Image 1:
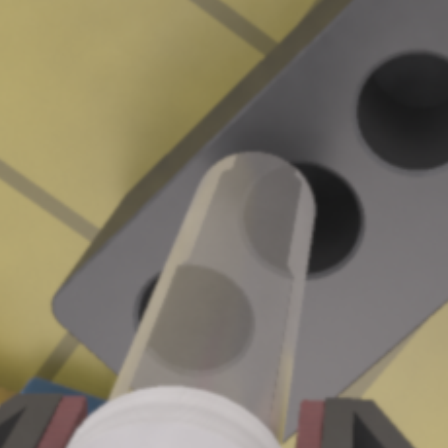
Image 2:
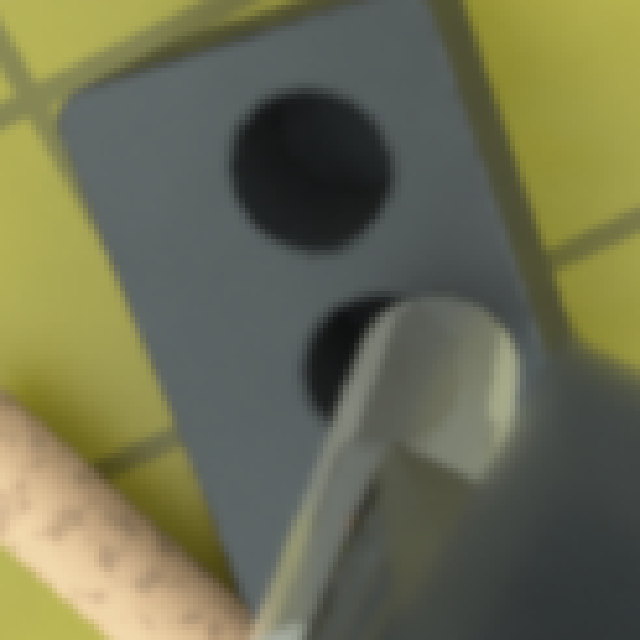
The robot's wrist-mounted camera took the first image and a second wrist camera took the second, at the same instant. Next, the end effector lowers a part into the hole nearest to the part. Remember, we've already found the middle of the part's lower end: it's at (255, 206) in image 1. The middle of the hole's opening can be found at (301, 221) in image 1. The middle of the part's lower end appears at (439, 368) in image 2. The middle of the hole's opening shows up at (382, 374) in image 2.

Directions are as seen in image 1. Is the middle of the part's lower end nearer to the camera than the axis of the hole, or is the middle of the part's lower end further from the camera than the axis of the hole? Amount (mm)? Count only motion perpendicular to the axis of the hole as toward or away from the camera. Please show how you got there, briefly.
Image 1: tip at (255, 206), hole at (301, 221)
Image 2: tip at (439, 368), hole at (382, 374)
Let g be the gap along the axis, d the offset away from image 1's camera, and s the offset to the right in image 1
s ≈ -6.3 mm
In image 1 it looks -0.1 mm out along the axis: 0.37 g + 0.93 d + 0.05 s = -0.1
In image 2 it looks -2.2 mm out along the axis: 0.32 g - 0.44 d + 0.84 s = -2.2
Solving: g = 6.5 mm, d = -2.3 mm
So: Nearer, 2.3 mm
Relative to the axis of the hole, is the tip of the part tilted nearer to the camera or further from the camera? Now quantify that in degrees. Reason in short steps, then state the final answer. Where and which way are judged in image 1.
If it were straight, the part would be seen about 22° from end-on
It's seen about 20° from end-on
Its tail end leans 22 - 20 = 2° nearer to the camera, so its tip points further from the camera
So: Further, 2°
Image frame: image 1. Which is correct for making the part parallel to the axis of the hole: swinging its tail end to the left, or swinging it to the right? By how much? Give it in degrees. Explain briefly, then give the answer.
Tip at (255, 206)
50 mm back along its center line: (202, 398)
If it were straight, that would be at (174, 401)
The difference has a component of 25.1 px to the right
At about 11.37 px/mm, that's 25.1 / 11.37 = 2.2 mm
Its tail end leans asin(2.2 / 50) = 3° that way, so its tip points to the left
So: Left, 3°
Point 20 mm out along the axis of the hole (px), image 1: (283, 282)
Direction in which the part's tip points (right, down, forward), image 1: [0.02, -0.31, 0.95]
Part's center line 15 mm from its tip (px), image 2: (424, 429)
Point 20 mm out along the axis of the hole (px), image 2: (358, 444)
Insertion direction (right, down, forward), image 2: [0.00, -0.27, 0.96]
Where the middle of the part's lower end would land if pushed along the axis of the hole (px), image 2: (444, 349)
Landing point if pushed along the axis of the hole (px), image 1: (261, 190)
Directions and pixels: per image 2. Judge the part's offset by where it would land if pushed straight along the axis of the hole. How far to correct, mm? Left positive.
5.2 mm
